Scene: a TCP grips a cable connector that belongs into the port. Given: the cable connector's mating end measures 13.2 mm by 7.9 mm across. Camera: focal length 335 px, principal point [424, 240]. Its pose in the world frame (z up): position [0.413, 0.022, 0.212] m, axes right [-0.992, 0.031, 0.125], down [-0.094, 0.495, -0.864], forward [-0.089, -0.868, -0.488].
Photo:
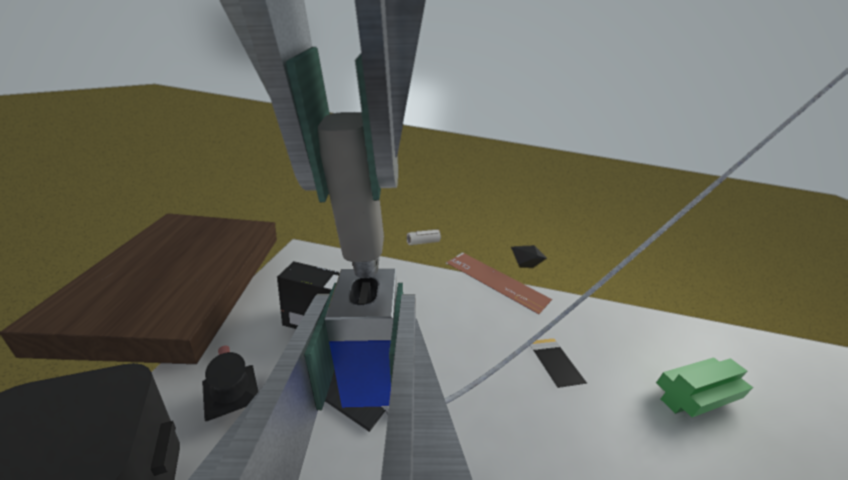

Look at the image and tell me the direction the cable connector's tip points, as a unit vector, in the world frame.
[-0.15, -0.12, -0.98]

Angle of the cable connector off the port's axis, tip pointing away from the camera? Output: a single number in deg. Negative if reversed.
6

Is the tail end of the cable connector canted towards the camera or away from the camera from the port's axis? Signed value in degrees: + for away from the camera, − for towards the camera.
-6

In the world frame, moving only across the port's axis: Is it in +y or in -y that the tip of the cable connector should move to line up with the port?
+y

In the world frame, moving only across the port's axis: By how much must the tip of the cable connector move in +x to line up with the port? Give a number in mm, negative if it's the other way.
0

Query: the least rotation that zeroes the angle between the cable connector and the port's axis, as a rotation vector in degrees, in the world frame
[6, -2, -1]

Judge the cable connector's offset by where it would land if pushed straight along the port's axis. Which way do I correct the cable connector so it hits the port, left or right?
left

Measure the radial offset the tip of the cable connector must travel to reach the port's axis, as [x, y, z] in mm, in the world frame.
[0.2, 9.2, -0.1]

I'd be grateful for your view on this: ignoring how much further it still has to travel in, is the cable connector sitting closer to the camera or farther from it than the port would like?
farther

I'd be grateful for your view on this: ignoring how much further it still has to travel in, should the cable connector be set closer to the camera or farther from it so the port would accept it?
closer

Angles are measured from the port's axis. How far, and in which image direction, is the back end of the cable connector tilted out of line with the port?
3° to the left
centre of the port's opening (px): [364, 290]
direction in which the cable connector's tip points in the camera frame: [0.02, 0.80, 0.59]
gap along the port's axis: 3 mm
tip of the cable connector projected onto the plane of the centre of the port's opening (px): [368, 273]
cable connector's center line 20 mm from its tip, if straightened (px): [361, 211]
